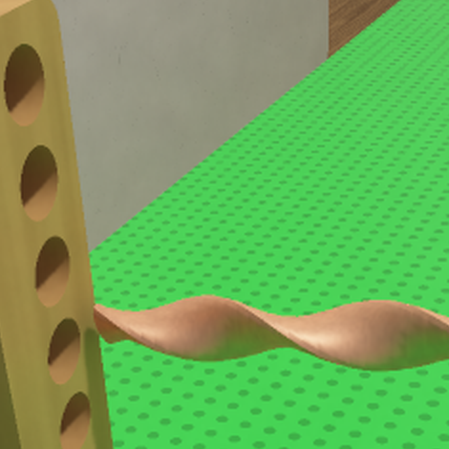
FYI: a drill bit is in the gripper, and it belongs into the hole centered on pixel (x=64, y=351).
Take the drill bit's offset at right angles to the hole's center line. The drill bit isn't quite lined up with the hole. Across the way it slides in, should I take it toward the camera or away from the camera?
toward

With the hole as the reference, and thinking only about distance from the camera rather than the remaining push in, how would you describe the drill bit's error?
Further from the camera than the target

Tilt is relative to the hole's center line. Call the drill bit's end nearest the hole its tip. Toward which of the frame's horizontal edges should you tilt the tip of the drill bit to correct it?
Toward the top edge

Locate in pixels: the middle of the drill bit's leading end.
[104, 324]

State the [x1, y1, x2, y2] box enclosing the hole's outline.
[48, 317, 80, 384]

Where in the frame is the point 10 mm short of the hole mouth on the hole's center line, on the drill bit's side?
[113, 359]

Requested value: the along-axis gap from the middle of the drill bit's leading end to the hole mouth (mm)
3

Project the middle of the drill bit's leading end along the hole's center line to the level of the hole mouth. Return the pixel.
[91, 322]

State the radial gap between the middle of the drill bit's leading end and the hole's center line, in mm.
11
